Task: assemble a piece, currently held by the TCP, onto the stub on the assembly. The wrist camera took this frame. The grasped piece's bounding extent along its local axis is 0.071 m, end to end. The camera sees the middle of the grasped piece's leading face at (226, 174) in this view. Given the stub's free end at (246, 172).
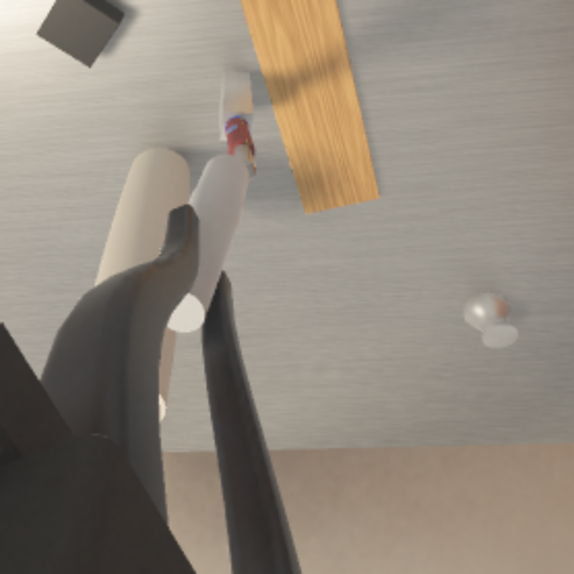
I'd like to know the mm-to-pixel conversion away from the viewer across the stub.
2.6
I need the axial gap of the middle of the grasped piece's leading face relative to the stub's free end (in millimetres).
5.8 mm
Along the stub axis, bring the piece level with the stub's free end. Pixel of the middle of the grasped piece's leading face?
(226, 169)
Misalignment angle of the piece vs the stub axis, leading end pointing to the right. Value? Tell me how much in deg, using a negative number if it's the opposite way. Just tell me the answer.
11
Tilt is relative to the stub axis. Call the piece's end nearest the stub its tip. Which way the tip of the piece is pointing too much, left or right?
It points too much to the right.
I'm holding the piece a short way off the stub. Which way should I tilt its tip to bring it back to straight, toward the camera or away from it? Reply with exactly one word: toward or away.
away
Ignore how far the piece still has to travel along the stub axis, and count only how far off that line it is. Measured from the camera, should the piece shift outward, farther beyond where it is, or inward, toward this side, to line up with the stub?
Outward
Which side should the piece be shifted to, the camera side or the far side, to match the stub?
The far side, 2.2 mm.
